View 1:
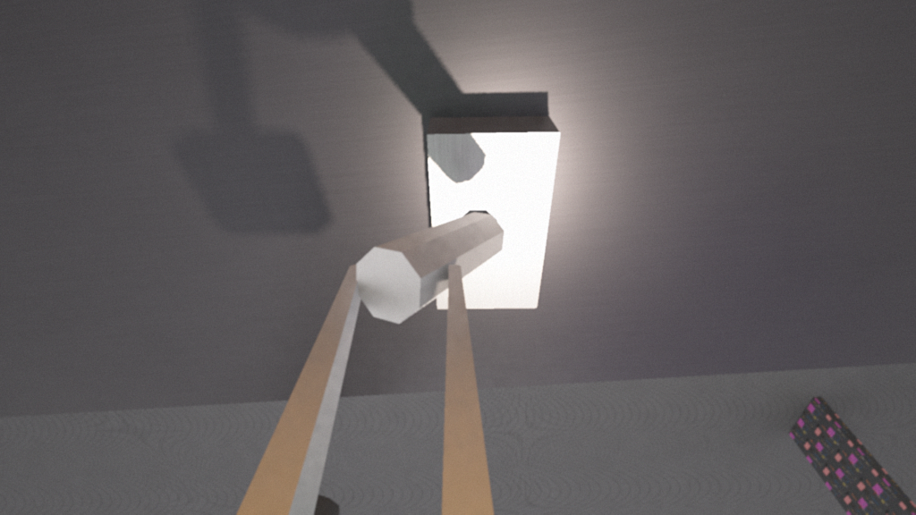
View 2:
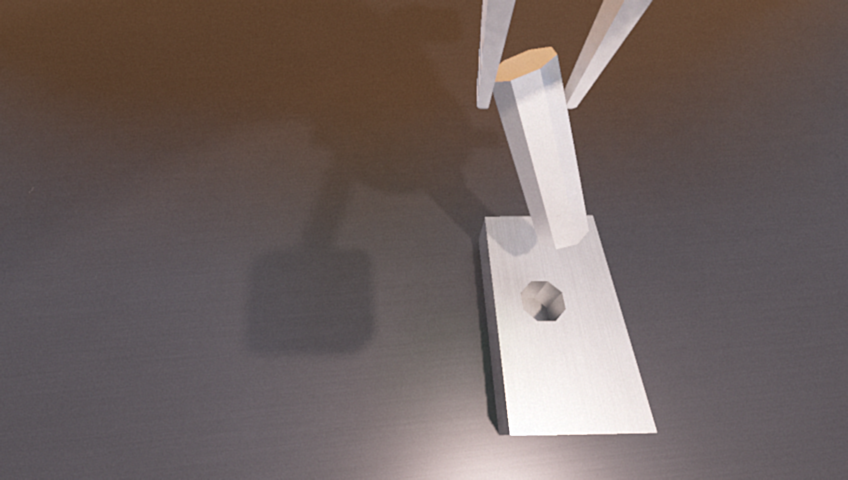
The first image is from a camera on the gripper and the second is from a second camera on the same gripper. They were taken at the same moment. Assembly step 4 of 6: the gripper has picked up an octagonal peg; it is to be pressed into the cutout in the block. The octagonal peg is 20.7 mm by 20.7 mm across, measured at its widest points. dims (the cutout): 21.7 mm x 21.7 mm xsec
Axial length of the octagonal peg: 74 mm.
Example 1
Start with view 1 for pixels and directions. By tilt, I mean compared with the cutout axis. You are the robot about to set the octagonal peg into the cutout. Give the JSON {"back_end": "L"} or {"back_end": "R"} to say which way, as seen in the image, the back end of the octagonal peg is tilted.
{"back_end": "L"}

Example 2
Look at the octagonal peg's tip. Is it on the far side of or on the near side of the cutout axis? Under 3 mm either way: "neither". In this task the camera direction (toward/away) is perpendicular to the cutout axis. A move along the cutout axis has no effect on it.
Near side

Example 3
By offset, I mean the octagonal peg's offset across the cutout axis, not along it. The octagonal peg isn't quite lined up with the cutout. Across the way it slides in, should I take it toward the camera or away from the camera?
away

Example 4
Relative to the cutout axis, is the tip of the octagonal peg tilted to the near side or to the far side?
Far side

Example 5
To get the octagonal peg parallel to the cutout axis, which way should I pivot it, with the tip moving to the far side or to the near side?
Near side
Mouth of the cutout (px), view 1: x=477, y=227
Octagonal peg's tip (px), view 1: x=481, y=236
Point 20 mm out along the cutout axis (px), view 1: x=479, y=247
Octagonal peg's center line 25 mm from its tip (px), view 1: x=458, y=248
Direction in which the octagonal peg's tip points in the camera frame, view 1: [0.40, -0.23, 0.89]
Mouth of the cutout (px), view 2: x=543, y=300
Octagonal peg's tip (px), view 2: x=561, y=230
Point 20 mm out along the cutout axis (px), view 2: x=555, y=286
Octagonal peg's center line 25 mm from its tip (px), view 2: x=550, y=185
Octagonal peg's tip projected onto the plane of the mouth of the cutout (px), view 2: x=536, y=267
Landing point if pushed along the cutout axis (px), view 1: x=477, y=196

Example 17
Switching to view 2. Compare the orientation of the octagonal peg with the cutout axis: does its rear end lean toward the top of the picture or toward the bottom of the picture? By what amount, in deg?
19 deg up
